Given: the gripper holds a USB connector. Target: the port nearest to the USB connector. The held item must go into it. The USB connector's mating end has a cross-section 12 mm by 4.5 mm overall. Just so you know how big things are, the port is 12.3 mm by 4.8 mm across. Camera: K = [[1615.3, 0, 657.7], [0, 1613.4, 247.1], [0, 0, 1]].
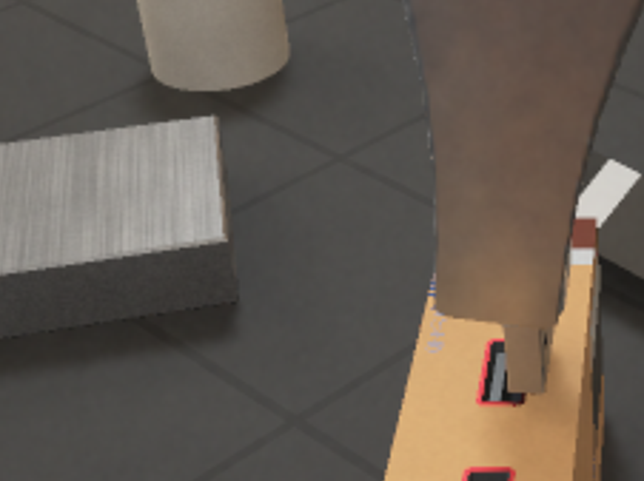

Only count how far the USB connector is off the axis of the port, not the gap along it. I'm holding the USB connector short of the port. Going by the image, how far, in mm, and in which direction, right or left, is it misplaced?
3.3 mm, right
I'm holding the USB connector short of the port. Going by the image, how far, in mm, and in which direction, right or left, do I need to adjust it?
3.3 mm, left
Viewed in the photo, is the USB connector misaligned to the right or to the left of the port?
Right
